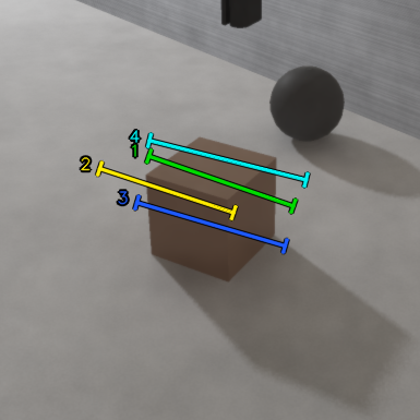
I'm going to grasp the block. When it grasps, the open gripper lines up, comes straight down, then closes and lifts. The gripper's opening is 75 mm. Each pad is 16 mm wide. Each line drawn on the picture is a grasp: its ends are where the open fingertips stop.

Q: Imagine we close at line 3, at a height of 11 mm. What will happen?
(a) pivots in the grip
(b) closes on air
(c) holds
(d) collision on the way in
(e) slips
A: c
